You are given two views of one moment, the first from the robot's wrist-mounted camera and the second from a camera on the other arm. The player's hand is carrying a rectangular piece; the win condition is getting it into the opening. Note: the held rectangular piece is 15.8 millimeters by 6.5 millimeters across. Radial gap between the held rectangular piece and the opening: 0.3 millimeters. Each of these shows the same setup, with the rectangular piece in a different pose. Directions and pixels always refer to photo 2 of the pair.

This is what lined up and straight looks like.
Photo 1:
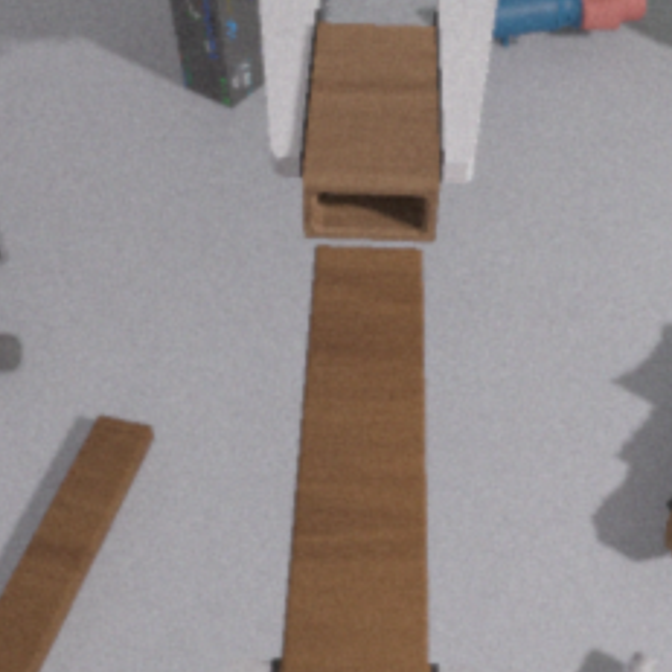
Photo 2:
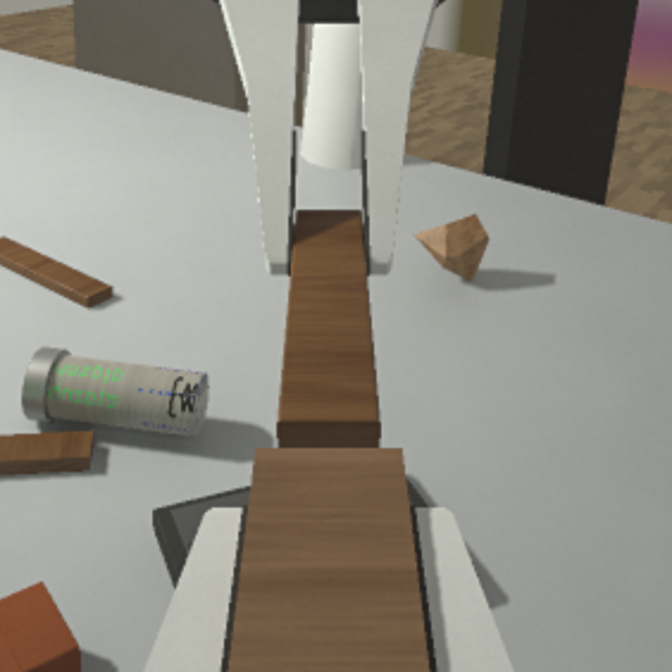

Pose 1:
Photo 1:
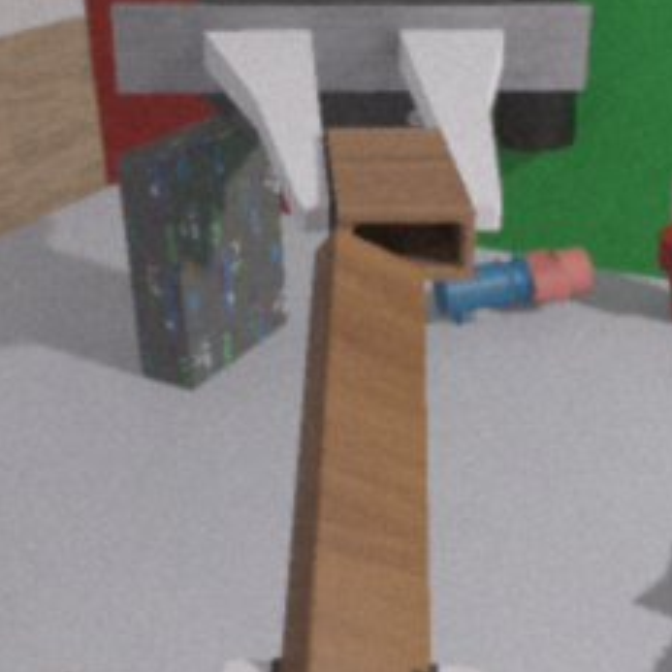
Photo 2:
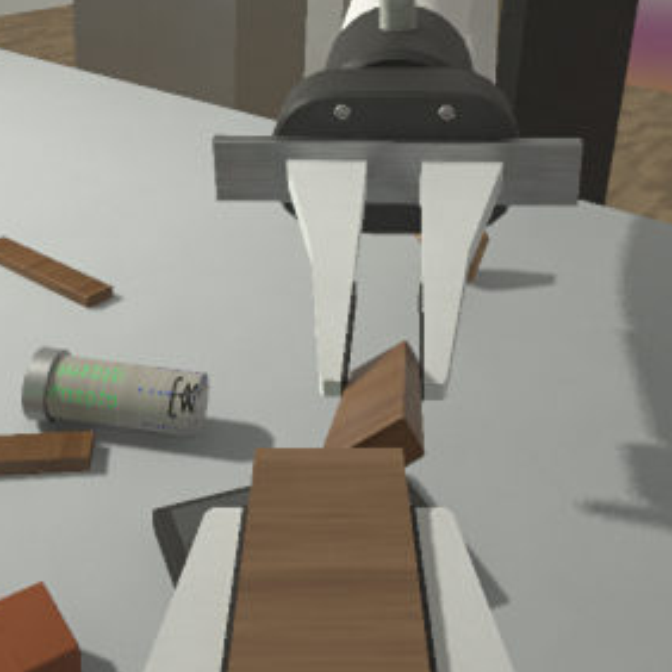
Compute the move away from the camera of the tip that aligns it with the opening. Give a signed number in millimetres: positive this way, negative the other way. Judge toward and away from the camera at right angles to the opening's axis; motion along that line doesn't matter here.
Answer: -0.4
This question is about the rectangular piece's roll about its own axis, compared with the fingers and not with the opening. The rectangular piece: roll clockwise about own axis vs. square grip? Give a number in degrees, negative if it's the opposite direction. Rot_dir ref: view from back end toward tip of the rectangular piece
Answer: 32
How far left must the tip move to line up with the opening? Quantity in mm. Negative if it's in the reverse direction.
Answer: 5.9
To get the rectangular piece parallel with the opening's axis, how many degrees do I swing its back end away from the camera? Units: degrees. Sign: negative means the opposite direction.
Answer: -23
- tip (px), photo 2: (369, 462)
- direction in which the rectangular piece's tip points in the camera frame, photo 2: [-0.09, -0.06, -0.99]

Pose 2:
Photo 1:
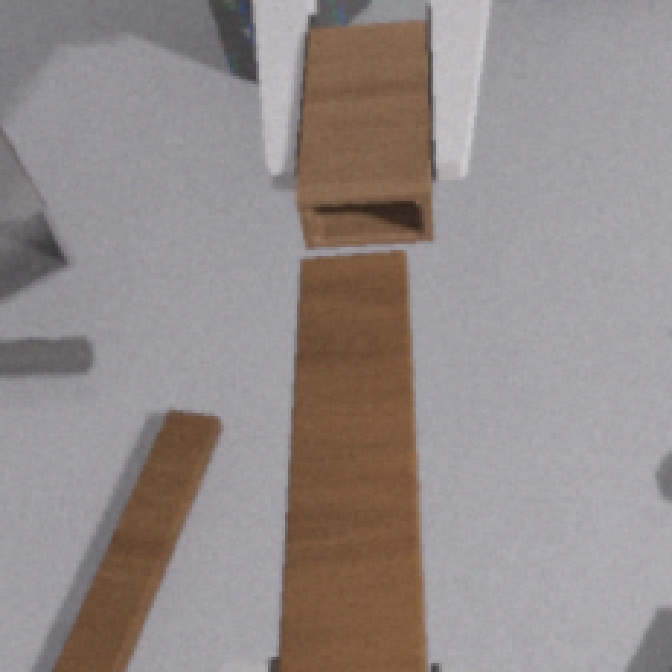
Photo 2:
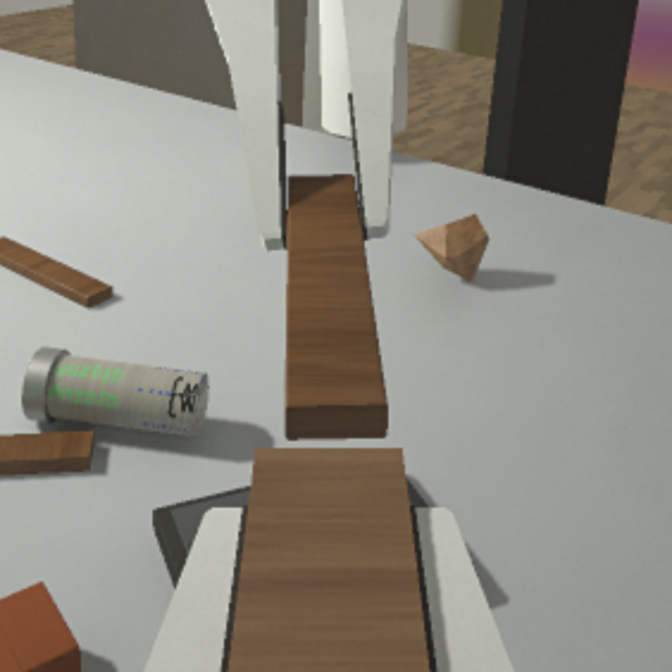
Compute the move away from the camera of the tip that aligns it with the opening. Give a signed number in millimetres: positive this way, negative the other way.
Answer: 2.1
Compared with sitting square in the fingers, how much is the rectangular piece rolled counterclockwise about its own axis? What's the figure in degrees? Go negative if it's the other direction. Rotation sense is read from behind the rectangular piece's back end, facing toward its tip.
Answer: 7
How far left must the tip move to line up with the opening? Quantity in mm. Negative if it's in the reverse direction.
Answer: 1.2
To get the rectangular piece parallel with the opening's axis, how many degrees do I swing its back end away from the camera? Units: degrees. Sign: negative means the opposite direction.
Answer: 4
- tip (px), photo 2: (336, 422)
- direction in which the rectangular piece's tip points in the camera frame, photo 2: [0.03, 0.40, -0.92]

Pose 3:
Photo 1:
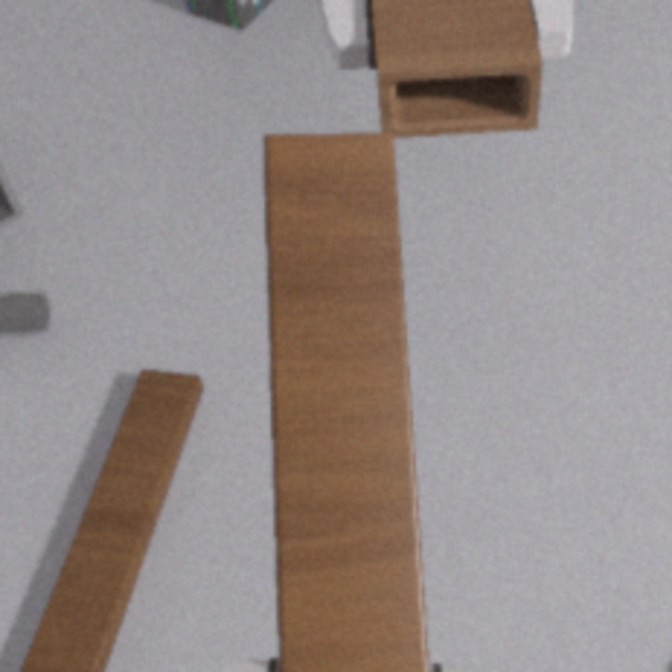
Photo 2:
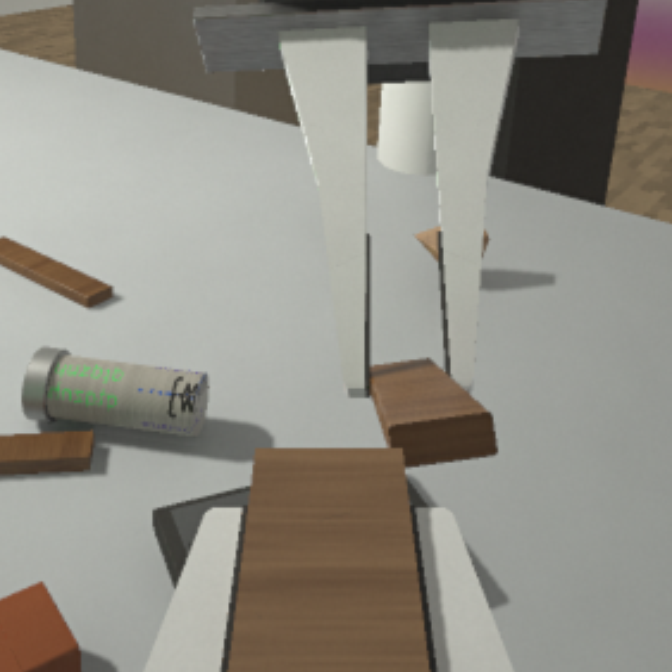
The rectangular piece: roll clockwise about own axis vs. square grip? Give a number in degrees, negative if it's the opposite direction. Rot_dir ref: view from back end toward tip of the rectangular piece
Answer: 6
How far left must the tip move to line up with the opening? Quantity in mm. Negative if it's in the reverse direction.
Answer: 17.1
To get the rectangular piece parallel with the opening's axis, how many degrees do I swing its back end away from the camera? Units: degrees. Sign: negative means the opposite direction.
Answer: -26
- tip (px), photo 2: (443, 440)
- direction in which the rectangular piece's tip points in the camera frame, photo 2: [0.00, -0.12, -0.99]
